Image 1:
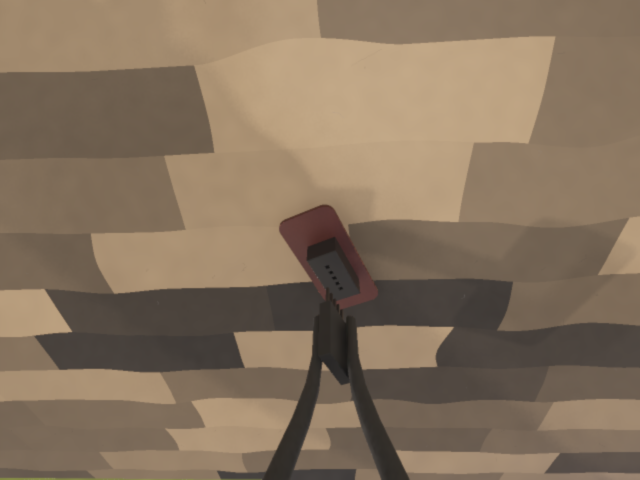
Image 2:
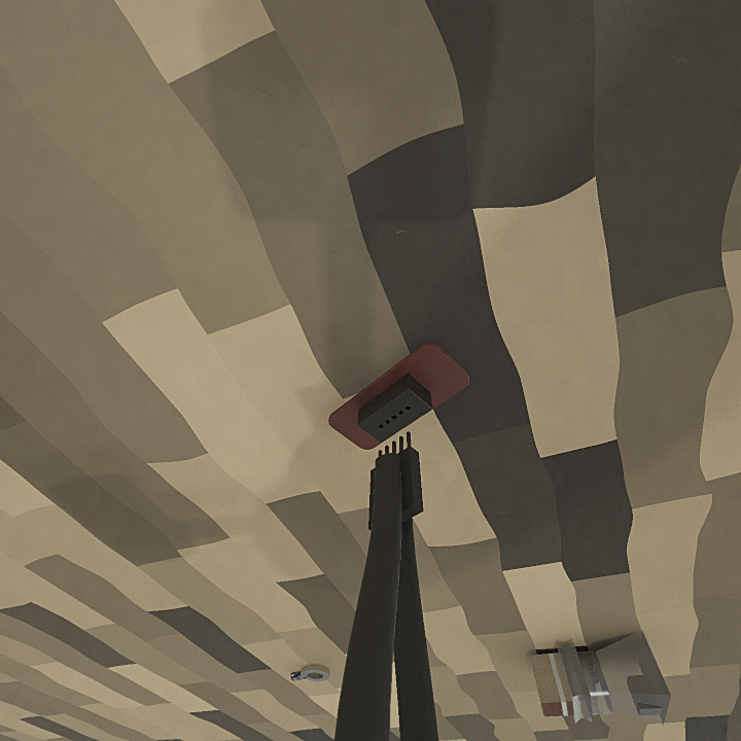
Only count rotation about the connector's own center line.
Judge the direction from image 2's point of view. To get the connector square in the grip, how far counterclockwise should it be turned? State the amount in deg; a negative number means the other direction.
-26.5
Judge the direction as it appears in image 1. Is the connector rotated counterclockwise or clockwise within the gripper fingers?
Counterclockwise
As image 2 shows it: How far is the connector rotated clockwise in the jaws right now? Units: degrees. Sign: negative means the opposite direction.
-26.5
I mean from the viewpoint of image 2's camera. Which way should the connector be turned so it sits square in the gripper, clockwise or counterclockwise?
Clockwise
